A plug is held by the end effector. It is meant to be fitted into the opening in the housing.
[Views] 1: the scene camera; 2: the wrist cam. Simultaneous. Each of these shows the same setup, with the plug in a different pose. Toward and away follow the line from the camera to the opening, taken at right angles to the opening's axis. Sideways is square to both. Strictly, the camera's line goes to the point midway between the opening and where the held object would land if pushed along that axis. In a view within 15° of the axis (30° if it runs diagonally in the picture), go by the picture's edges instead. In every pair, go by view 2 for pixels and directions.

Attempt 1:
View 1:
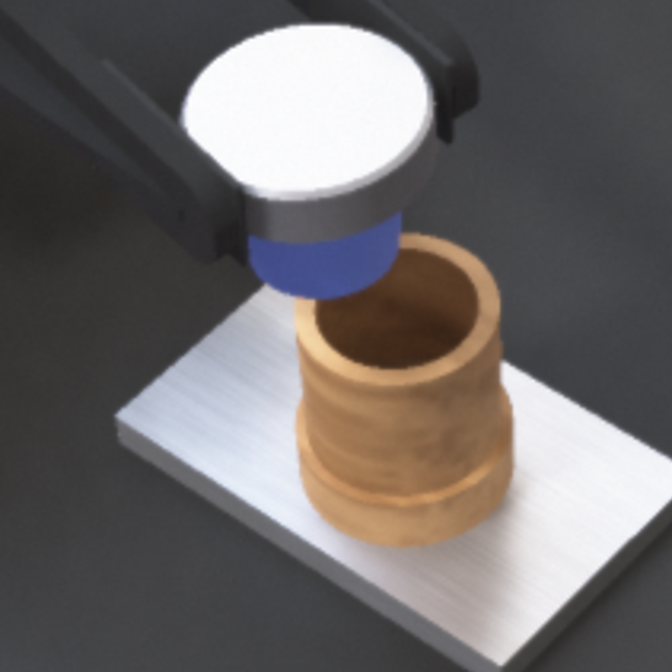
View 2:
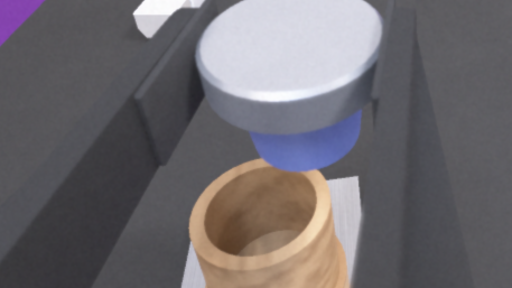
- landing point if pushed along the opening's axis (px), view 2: (319, 203)

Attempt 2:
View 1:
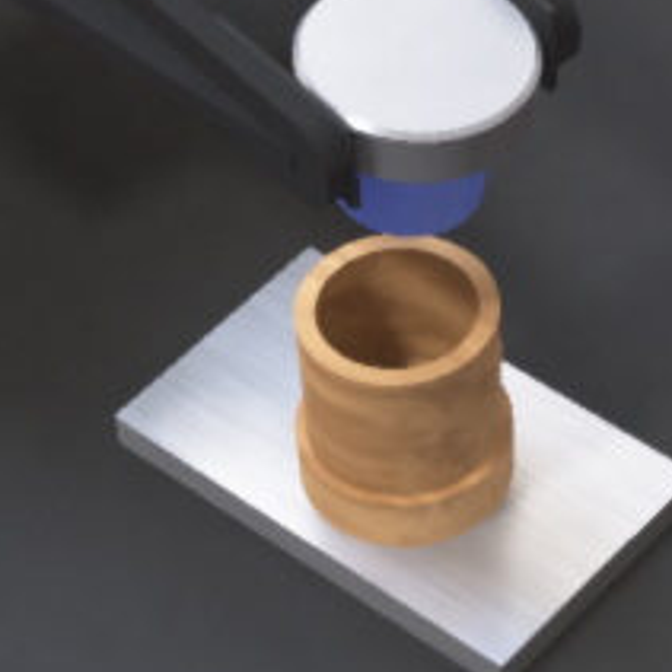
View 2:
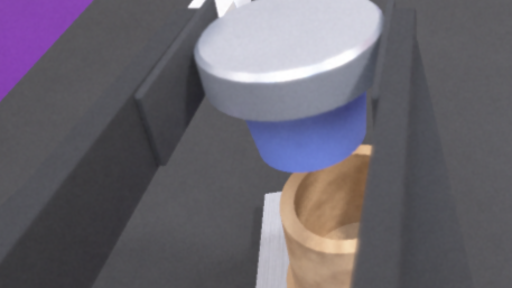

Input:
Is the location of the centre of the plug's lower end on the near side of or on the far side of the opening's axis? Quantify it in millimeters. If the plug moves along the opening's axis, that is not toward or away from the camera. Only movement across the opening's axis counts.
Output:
near side, 1.3 mm
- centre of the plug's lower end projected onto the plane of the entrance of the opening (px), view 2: (323, 202)
